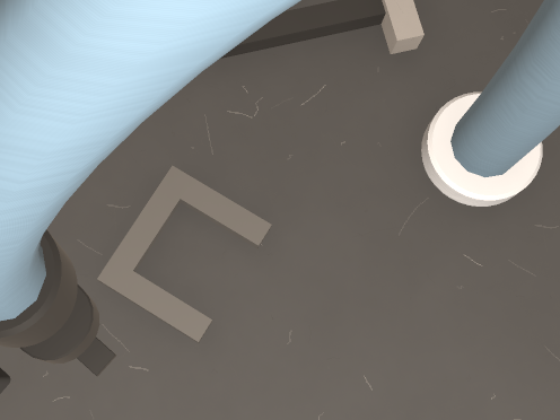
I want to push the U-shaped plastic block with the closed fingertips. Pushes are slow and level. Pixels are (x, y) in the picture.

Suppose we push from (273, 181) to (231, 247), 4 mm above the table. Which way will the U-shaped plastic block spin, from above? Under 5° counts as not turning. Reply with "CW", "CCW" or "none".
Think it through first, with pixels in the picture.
In the picture, it goes mostly down.
The center of mass is at (174, 246).
The push's line passes right of the center of mass.
Pushing down, right of the center of mass, turns it clockwise.
Answer: CW
